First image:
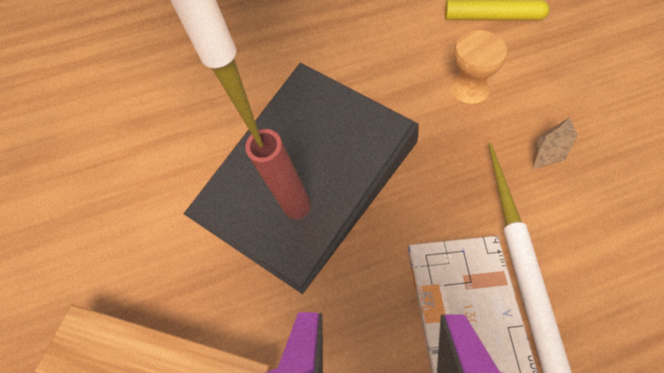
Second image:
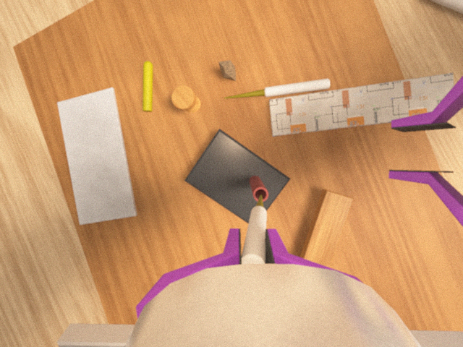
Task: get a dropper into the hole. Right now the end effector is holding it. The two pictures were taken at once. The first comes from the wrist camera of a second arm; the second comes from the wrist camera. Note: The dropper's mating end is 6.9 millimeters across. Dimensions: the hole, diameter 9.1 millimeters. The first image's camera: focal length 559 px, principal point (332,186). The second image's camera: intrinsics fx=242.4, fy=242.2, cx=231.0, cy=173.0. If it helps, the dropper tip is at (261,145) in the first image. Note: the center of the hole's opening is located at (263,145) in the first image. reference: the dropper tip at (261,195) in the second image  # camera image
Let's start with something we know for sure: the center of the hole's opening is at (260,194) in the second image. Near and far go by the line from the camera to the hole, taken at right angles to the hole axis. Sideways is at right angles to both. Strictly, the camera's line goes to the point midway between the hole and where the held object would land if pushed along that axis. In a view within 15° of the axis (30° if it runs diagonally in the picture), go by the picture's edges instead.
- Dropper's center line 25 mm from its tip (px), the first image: (239,98)
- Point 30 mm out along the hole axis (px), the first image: (237,98)
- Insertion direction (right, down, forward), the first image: [0.13, 0.37, 0.92]
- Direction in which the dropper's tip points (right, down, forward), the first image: [0.14, 0.48, 0.86]
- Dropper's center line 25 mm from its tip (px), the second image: (259,204)
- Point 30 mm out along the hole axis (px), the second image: (265,205)
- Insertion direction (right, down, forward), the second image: [0.02, -0.15, 0.99]
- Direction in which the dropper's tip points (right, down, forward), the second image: [0.15, -0.16, 0.98]
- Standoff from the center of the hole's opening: 0.2 mm
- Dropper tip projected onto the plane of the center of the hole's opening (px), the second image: (260,195)
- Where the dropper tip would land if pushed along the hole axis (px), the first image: (261,145)
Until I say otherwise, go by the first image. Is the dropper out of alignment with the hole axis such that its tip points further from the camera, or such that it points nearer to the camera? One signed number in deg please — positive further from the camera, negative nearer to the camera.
-7
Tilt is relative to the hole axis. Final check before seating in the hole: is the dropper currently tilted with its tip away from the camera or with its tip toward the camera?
It is tilted with its tip 7° toward the camera.
